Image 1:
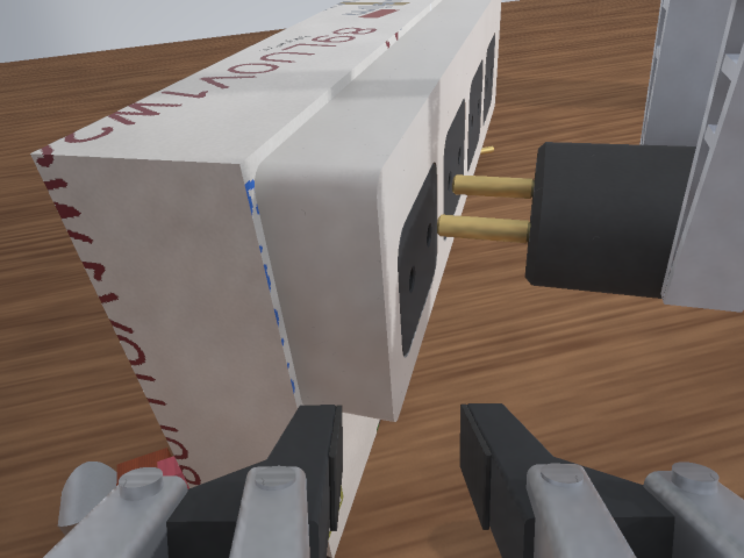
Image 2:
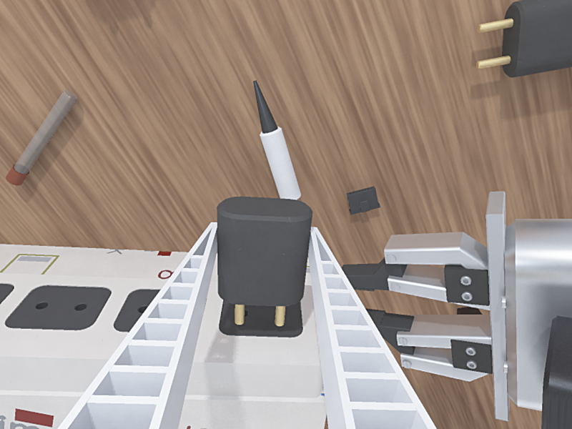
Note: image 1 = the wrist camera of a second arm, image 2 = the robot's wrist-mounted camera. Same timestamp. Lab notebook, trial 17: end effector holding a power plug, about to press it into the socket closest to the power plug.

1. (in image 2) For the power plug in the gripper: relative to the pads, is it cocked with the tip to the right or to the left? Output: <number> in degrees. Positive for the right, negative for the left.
0
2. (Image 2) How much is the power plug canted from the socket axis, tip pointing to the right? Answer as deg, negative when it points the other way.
0
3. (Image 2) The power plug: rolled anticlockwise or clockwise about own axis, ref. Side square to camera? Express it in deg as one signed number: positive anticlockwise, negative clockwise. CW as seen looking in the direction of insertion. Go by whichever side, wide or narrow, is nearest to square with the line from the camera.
0
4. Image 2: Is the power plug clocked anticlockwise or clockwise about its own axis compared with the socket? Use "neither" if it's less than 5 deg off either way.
neither
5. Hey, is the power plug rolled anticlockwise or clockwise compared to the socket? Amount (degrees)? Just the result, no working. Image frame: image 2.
0 deg
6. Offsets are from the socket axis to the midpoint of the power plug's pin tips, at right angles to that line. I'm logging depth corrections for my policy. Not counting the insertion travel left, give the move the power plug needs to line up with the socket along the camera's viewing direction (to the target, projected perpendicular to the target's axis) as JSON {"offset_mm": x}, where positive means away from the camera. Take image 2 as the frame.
{"offset_mm": 13.5}
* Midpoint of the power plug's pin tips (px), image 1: (446, 203)
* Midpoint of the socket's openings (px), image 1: (421, 255)
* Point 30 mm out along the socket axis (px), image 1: (557, 268)
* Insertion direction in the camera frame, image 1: [-0.96, -0.10, 0.27]
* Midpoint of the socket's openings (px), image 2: (261, 313)
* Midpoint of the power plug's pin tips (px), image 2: (259, 323)
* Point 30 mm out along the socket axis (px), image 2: (264, 264)
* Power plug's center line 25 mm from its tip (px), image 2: (261, 280)
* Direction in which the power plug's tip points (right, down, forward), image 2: [-0.07, 0.89, 0.45]
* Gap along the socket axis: 5.6 mm
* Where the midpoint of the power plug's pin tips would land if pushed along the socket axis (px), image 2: (259, 331)
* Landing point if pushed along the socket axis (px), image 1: (420, 201)
